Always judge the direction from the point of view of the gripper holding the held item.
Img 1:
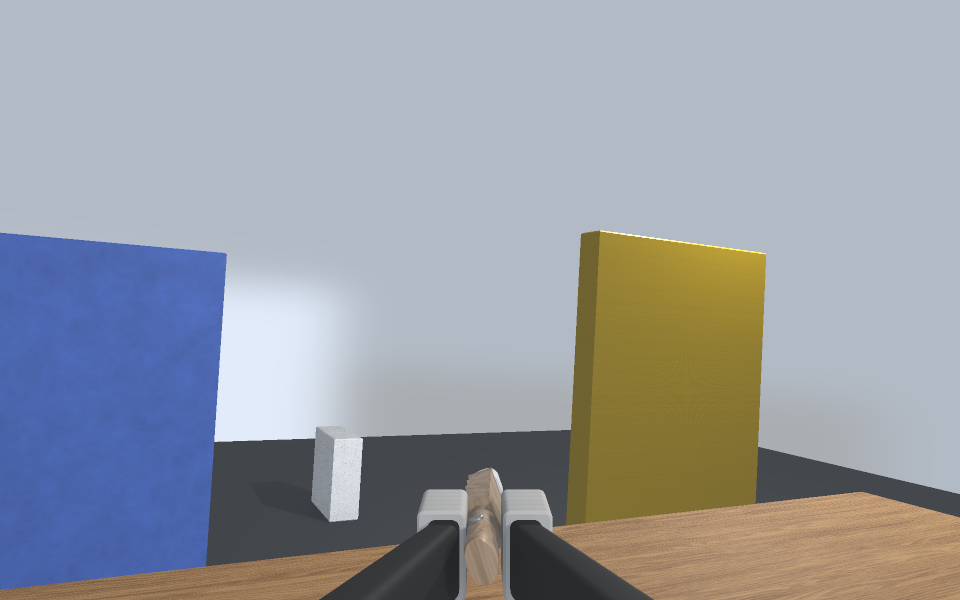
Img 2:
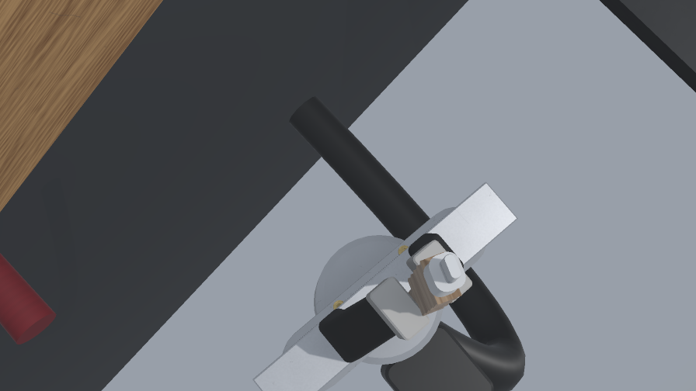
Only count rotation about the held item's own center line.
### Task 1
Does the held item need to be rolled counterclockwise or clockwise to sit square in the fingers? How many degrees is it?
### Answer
clockwise, 19°
